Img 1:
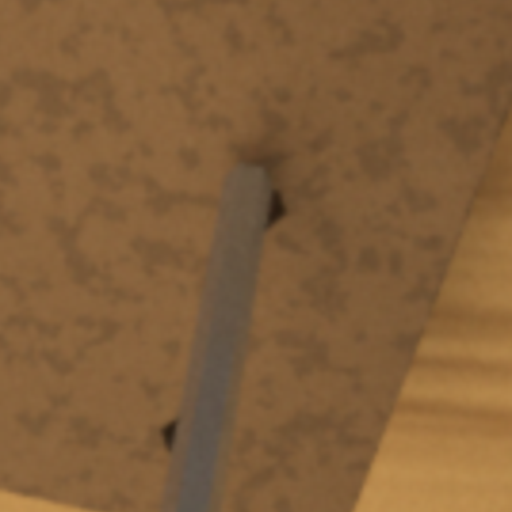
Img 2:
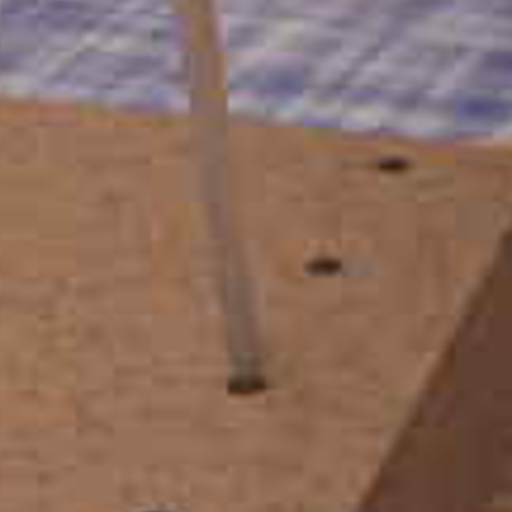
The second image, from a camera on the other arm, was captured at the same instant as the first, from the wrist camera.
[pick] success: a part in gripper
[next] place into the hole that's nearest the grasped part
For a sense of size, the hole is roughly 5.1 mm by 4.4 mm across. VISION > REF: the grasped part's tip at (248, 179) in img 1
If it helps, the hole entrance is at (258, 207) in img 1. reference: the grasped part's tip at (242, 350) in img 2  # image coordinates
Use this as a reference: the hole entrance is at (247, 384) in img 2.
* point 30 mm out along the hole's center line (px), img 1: (231, 425)
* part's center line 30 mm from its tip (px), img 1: (202, 446)
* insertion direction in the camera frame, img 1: [0.02, -0.46, 0.89]
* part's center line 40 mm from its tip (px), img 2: (196, 29)
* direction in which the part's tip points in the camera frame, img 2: [0.07, 0.74, 0.67]
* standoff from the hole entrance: 1.8 mm
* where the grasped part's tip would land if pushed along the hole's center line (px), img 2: (242, 365)
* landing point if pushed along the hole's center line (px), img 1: (250, 168)
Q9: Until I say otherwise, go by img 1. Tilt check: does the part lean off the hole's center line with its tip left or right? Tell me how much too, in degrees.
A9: right, 1°
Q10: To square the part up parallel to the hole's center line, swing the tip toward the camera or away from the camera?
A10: away
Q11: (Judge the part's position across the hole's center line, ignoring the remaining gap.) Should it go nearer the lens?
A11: No
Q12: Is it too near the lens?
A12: Yes
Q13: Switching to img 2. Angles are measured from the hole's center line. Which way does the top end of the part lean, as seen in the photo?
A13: Left
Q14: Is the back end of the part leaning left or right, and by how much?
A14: Left, 3°
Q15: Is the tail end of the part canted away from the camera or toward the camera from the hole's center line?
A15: toward
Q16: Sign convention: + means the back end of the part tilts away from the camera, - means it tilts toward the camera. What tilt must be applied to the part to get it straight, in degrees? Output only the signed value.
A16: +9
